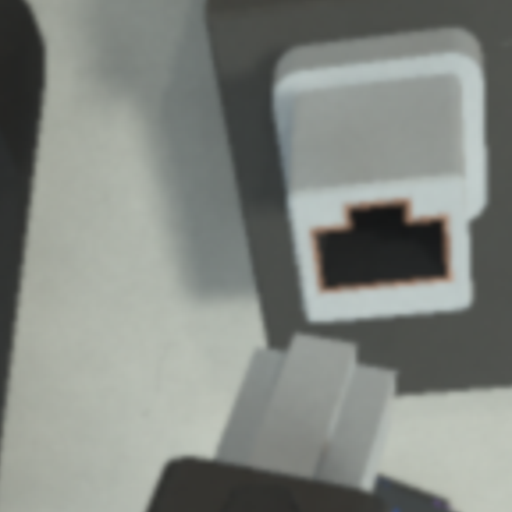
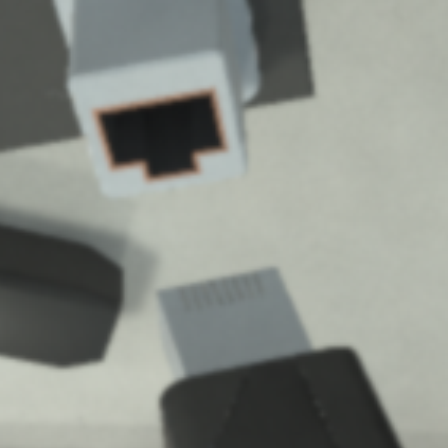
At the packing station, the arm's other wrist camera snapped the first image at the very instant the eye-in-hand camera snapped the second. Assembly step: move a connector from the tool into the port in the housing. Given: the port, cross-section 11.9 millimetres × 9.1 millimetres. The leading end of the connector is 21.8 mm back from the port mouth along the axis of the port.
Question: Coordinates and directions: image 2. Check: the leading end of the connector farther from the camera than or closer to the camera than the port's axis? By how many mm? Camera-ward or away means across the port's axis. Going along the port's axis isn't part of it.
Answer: Farther, 3.7 mm

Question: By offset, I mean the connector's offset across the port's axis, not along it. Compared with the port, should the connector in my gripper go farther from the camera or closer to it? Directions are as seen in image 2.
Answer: It should go closer to the camera.

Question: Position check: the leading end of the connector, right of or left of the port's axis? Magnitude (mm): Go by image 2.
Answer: Right, 5.0 mm

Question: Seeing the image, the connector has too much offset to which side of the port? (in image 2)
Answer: The right

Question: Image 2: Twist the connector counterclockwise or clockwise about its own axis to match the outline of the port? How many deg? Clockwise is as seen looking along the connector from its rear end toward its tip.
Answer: Counterclockwise, 8.2°

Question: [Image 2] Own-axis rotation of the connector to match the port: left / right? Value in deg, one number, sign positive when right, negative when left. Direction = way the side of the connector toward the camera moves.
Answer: -8.2
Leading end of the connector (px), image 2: (217, 303)
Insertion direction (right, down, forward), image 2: [-0.04, -0.80, 0.59]
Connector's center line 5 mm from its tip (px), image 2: (231, 338)
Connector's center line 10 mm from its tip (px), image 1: (294, 475)

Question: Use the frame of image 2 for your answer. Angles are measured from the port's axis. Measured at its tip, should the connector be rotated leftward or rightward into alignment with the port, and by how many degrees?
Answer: Rightward, 12.4°
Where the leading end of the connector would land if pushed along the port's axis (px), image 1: (330, 219)
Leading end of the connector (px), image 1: (324, 385)
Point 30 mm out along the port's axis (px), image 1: (381, 492)
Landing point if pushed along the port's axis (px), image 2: (210, 159)
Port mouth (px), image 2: (161, 130)
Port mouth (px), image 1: (381, 254)
